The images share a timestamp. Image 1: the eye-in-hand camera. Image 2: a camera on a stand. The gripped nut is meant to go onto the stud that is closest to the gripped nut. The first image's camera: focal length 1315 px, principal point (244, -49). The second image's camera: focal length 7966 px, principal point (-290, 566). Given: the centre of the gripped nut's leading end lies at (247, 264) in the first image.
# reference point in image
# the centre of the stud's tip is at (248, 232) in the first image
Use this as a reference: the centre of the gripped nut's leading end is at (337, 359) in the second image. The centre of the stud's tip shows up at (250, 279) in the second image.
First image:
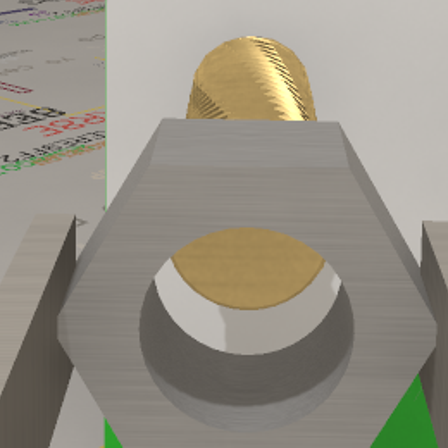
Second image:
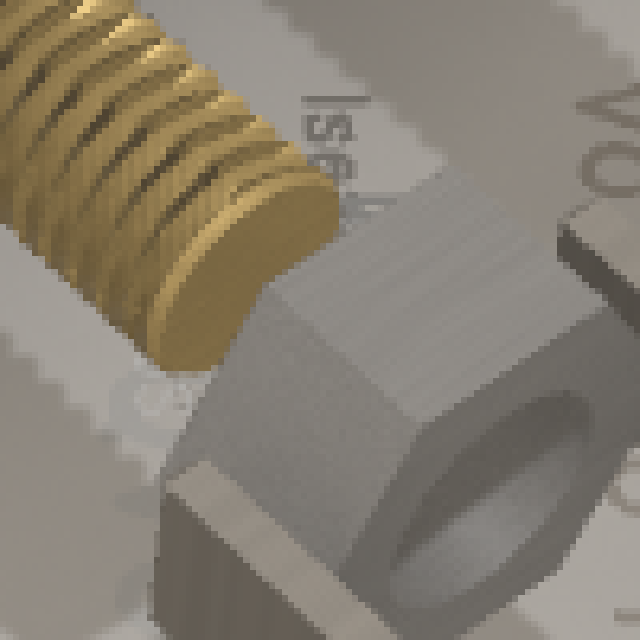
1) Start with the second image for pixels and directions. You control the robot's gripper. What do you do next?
It's lined up and straight, so push it straight on.
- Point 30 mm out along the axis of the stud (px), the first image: (246, 345)
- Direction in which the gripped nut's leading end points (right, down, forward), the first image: [0.01, -0.13, 0.99]
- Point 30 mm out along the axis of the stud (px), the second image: (522, 527)
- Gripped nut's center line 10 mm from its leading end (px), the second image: (428, 441)
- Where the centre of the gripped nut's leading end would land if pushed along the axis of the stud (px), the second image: (250, 280)
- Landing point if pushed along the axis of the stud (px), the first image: (248, 233)
